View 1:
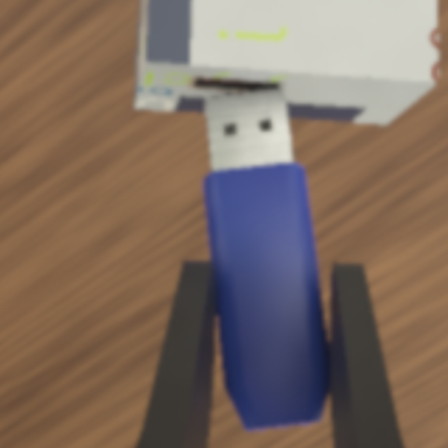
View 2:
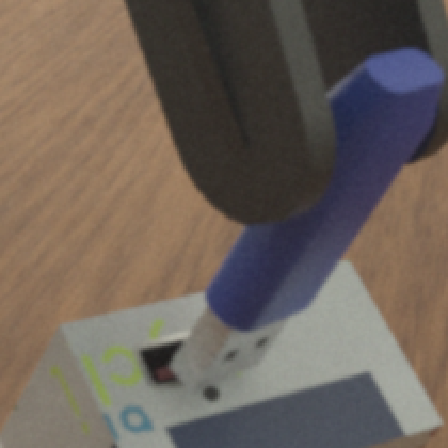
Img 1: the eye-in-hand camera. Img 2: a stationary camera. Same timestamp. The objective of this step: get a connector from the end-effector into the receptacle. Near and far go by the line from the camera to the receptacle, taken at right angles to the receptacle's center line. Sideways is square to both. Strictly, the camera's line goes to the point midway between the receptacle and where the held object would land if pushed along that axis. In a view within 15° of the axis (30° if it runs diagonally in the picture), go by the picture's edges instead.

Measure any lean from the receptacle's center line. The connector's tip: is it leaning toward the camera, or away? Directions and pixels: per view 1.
away

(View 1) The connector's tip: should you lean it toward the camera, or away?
toward

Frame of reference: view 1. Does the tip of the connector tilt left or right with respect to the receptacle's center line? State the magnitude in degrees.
8° left

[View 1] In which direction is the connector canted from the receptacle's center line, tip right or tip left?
Left

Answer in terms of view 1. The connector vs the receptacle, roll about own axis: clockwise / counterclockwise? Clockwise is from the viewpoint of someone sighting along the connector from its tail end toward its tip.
Counterclockwise

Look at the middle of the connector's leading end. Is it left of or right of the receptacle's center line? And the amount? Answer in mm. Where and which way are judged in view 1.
1.2 mm right

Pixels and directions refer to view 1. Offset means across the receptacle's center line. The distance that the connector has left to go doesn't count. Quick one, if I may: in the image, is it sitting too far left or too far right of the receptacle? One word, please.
right

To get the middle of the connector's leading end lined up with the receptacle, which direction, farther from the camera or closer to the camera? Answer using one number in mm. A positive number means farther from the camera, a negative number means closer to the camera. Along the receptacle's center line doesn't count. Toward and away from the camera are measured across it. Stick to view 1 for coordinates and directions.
-2.6

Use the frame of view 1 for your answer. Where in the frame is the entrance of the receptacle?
(236, 84)

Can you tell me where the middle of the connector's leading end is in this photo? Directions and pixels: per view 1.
(244, 96)

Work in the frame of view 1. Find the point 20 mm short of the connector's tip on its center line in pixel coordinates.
(259, 225)

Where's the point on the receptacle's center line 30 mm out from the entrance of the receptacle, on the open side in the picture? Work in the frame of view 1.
(231, 288)

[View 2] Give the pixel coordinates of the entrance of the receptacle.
(191, 356)

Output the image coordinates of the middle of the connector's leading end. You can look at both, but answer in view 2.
(214, 365)

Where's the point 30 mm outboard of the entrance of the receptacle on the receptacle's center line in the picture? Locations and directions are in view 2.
(288, 207)

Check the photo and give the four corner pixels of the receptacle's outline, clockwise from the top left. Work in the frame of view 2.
(136, 350), (225, 328), (244, 363), (155, 386)

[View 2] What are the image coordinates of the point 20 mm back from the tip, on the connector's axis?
(287, 253)

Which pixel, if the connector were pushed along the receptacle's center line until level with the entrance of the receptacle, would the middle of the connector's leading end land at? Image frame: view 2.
(211, 370)

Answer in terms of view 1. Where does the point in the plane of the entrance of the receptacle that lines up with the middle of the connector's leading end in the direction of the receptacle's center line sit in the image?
(244, 89)
